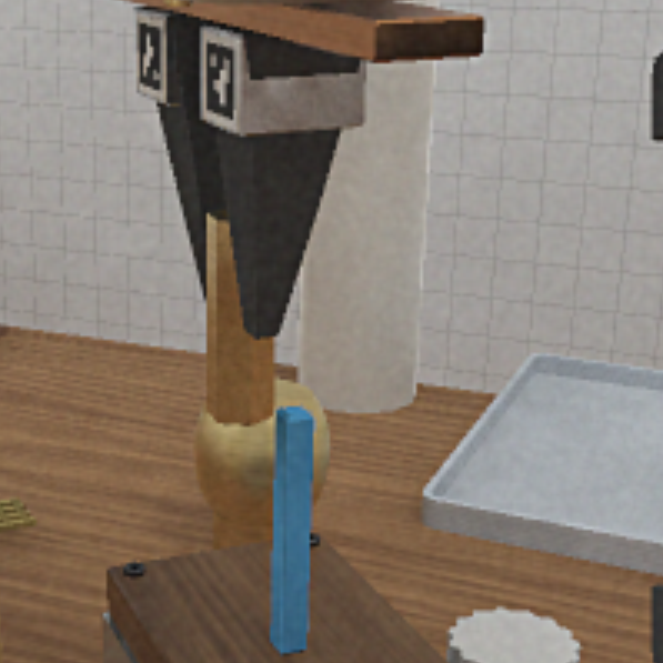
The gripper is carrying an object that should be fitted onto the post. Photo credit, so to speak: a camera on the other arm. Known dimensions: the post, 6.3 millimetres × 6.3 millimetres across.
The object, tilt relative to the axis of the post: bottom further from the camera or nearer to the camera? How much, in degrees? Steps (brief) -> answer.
If it were straight, the object would be seen about 69° from end-on
It's seen about 68° from end-on
Its tail end leans 69 - 68 = 1° nearer to the camera, so its bottom points further from the camera
Answer: Further, 1 deg

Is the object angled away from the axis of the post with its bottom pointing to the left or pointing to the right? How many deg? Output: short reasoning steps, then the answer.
Bottom at [240, 414]
20 mm back along its center line: [240, 321]
If it were straight, that would be at [241, 321]
The difference has a component of 0.4 px to the left
At about 4.98 px/mm, that's 0.4 / 4.98 = 0.1 mm
Its tail end leans asin(0.1 / 20) = 0° that way
Answer: 0 deg

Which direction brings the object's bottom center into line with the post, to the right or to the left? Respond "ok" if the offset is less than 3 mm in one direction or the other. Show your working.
Bottom at [240, 414], post at [295, 410]
Gap along the axis ≈ 0.2 mm
Pushed straight on, it lands at [240, 415]
Its miss has a component of 54.8 px to the left
Scale that way ≈ 4.84 px/mm
Offset = 54.8 / 4.84 = 11.3 mm
Answer: Right

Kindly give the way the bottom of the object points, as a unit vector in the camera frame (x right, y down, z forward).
[0.00, 0.94, 0.34]

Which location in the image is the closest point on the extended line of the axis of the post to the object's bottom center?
[295, 408]
